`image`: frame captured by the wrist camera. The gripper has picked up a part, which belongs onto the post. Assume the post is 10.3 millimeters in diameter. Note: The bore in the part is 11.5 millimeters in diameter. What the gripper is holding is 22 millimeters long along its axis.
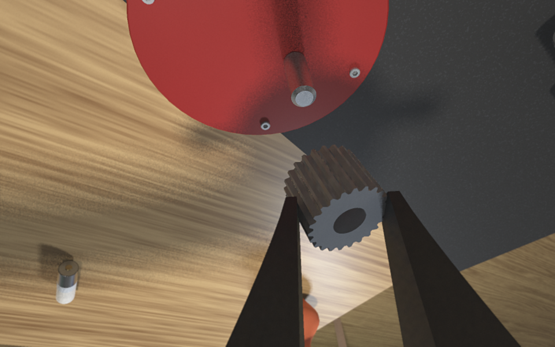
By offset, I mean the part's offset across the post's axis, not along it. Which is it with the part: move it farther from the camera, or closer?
Move it closer to the camera, 11 mm.

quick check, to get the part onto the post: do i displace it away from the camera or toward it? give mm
toward the camera, 11 mm

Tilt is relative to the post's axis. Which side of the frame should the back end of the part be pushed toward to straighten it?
Left
